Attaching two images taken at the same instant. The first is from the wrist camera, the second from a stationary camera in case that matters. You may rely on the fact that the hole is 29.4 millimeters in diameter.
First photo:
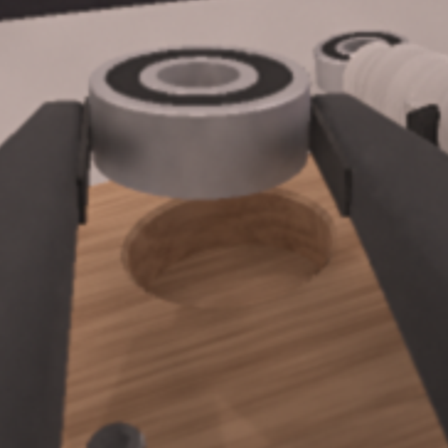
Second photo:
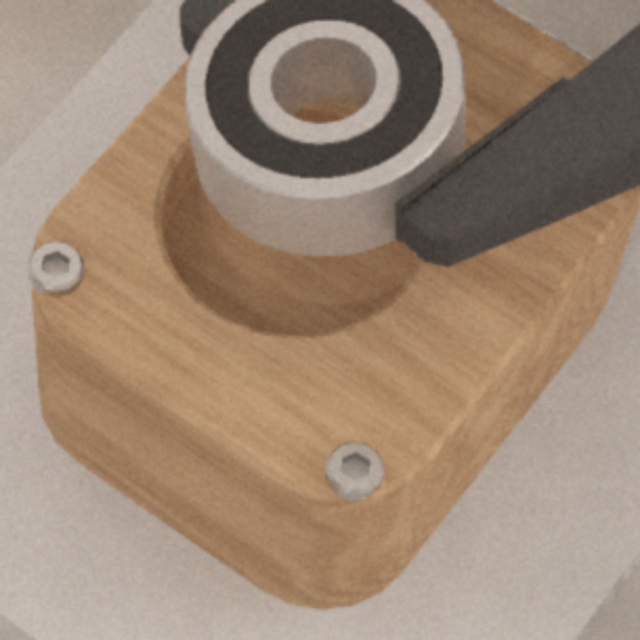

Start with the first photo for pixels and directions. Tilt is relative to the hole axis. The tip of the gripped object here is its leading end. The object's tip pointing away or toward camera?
toward
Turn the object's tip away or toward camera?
away
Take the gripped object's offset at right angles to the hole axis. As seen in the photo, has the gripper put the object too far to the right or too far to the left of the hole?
It has put it too far to the left.
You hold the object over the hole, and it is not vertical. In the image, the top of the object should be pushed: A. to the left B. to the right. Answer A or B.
A
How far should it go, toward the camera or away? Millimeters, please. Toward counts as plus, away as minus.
-2.2 mm
